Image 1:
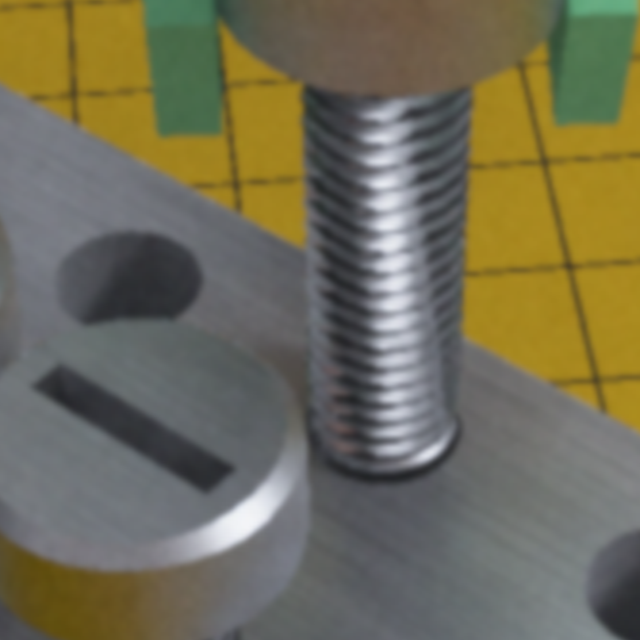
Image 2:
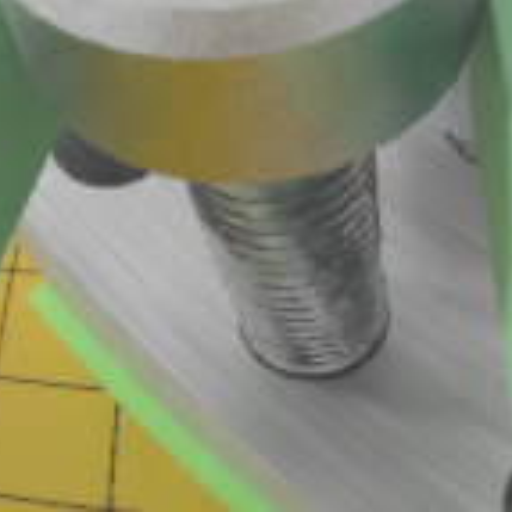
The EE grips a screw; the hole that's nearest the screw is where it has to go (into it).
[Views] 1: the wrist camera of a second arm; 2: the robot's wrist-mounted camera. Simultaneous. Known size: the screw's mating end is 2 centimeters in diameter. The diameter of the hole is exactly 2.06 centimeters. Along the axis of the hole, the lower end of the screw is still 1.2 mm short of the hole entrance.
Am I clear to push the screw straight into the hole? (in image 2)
Yes. It's lined up and straight, so guide it straight in.
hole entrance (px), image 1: [383, 426]
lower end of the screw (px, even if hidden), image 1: [382, 419]
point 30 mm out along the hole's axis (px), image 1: [383, 254]
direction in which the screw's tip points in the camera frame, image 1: [-0.02, 0.62, 0.78]
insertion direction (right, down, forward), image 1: [-0.01, 0.63, 0.78]
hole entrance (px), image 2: [313, 315]
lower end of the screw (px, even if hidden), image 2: [312, 313]
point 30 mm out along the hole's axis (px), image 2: [292, 217]
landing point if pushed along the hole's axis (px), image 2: [313, 316]
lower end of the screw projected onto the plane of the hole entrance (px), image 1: [382, 425]

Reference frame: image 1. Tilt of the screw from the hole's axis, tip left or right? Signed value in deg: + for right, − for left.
0
